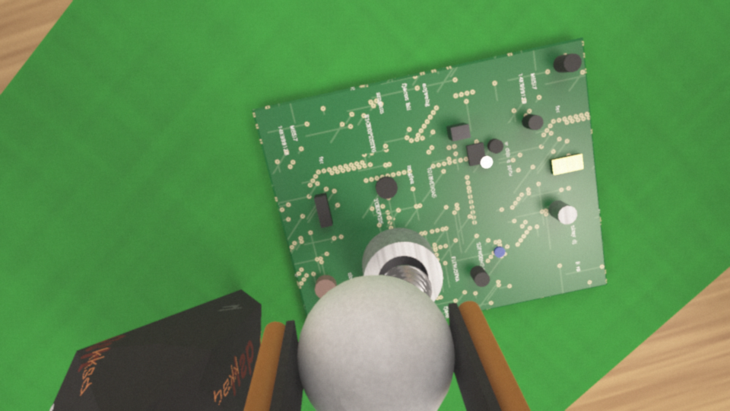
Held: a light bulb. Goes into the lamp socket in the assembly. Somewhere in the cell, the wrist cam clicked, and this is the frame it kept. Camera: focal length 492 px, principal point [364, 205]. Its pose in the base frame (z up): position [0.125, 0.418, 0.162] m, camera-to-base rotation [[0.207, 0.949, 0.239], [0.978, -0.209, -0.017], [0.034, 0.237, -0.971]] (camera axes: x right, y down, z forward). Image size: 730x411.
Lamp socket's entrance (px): [403, 279]
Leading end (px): [407, 288]
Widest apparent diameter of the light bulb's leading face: 51 px
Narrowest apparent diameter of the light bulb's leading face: 45 px
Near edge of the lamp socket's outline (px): [396, 256]
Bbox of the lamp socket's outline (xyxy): [377, 255, 428, 303]
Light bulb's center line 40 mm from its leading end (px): [365, 374]
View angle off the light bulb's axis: 27°
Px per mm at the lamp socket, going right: 3.3
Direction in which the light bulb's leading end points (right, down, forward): [0.28, -0.26, 0.92]
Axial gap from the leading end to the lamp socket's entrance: 1.8 cm
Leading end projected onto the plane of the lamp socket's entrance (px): [400, 264]
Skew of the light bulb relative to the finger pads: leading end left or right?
Right
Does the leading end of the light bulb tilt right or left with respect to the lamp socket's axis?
Right
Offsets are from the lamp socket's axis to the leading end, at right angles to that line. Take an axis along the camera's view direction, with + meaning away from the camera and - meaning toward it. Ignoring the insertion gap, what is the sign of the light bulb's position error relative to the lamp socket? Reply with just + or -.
-
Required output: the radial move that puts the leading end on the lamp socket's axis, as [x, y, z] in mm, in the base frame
[5.2, 0.0, 0.0]
